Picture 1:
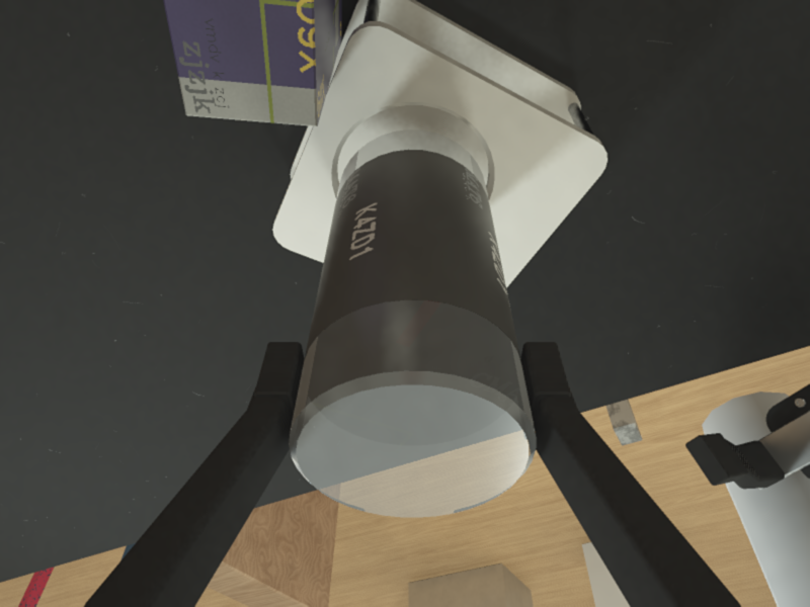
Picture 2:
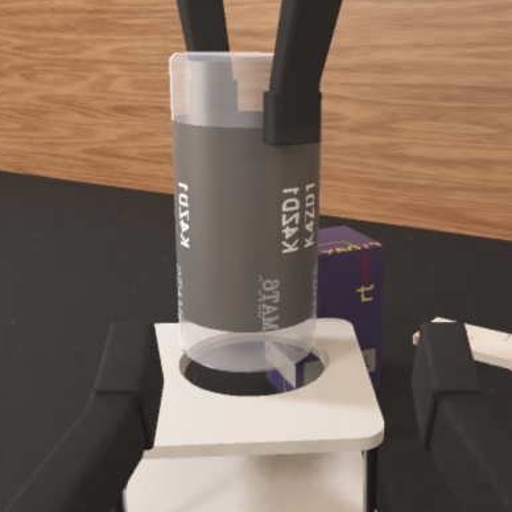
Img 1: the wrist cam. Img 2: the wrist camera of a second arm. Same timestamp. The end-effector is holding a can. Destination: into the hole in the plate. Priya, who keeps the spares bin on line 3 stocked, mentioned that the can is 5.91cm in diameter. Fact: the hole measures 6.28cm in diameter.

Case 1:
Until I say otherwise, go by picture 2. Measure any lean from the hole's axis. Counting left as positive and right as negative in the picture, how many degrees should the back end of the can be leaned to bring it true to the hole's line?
2°

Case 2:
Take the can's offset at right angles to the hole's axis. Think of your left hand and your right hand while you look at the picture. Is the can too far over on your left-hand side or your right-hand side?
It's too far over on the left-hand side.

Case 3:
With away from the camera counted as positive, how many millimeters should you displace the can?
0.9 mm
